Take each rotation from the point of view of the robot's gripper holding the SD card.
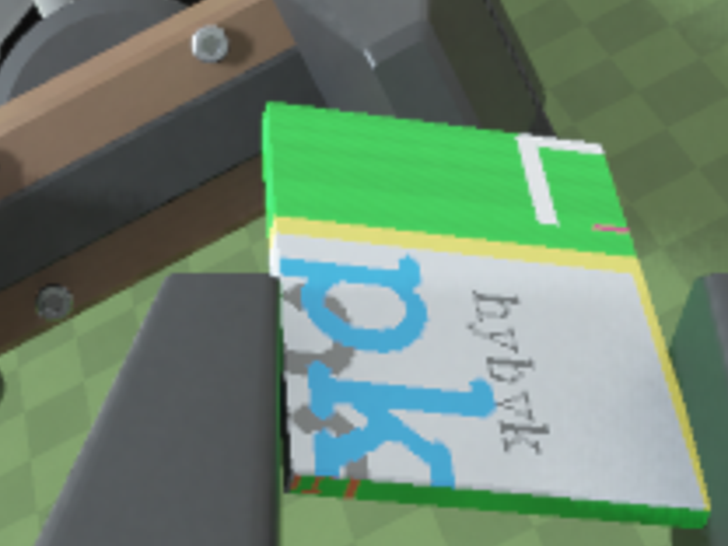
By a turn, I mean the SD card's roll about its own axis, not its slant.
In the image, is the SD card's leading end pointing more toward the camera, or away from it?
away

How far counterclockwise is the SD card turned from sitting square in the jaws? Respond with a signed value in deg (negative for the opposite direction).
-12
